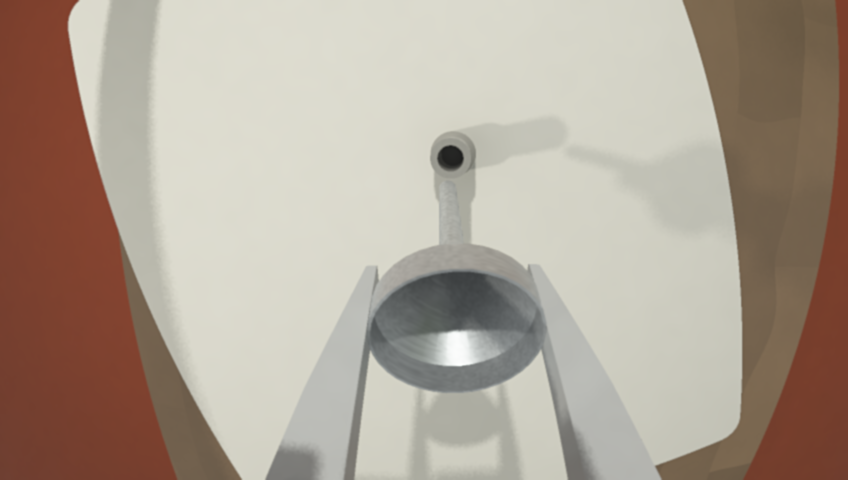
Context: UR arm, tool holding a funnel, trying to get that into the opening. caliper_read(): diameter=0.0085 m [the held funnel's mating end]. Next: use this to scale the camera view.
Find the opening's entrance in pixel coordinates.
(450, 158)
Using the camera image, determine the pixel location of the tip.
(447, 188)
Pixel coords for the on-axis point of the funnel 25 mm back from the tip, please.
(449, 219)
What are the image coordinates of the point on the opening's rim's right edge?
(463, 158)
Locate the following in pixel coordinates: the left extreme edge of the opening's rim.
(437, 158)
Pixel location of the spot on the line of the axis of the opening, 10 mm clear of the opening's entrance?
(449, 159)
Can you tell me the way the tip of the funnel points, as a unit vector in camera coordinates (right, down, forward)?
[0.01, -0.56, 0.83]
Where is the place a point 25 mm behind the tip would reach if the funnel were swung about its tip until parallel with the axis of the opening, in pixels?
(444, 196)
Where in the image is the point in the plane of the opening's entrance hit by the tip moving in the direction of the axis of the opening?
(448, 184)
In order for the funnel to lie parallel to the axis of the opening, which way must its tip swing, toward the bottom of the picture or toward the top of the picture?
Down
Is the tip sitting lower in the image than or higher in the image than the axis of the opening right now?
Lower
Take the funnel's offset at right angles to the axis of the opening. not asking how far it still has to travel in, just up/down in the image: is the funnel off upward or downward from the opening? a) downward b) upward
a
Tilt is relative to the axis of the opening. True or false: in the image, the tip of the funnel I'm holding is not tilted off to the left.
False
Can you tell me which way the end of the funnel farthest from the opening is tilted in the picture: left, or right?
Right
